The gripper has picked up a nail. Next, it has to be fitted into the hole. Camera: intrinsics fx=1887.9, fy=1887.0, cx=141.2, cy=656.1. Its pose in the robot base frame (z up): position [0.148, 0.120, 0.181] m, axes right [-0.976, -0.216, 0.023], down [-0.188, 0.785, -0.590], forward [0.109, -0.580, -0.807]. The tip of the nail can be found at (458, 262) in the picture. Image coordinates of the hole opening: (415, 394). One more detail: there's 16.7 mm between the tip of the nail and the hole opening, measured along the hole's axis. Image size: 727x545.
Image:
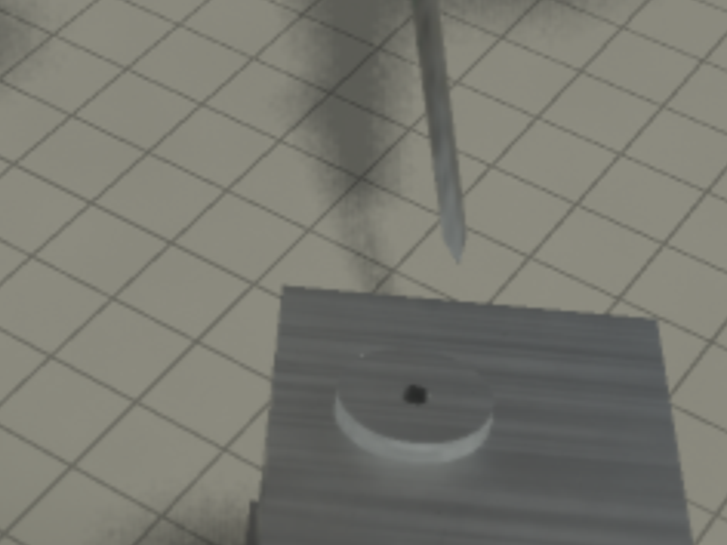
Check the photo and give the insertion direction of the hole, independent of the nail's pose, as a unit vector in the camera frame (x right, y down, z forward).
[-0.04, 0.71, 0.71]
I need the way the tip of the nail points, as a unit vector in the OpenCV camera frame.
[0.23, 0.57, 0.79]
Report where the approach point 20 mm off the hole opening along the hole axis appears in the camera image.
(444, 228)
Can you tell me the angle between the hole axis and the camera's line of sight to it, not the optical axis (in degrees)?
53.8°
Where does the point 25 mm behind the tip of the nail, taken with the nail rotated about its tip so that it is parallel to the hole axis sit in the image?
(502, 20)
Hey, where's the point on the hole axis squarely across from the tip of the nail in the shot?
(439, 257)
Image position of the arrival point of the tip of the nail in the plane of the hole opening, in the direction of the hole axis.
(433, 399)
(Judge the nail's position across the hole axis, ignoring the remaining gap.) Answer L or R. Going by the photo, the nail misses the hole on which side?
R
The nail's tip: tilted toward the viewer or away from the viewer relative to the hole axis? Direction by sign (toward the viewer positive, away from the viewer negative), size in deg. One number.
-12.3
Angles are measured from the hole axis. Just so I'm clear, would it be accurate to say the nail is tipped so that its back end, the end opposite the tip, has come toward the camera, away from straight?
Yes
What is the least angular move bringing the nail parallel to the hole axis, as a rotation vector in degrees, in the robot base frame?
[12, -13, -2]
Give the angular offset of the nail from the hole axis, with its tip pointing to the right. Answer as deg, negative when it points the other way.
13.1
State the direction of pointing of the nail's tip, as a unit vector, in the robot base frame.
[-0.24, -0.06, -0.97]
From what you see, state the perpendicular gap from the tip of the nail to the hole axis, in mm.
1.9 mm
